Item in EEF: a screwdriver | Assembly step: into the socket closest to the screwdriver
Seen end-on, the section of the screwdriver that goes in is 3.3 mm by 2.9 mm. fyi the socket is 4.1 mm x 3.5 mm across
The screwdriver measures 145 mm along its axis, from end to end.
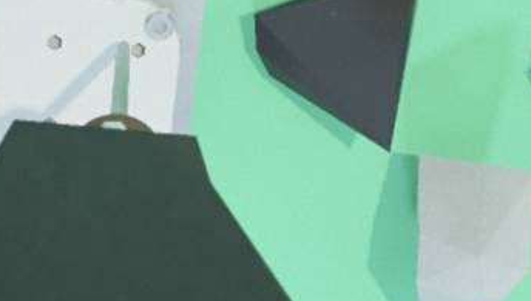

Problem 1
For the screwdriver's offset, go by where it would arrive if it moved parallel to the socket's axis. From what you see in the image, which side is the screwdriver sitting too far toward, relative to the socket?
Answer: The left

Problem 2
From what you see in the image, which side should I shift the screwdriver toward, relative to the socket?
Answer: The right

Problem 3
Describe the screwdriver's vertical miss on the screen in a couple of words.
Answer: Too far up
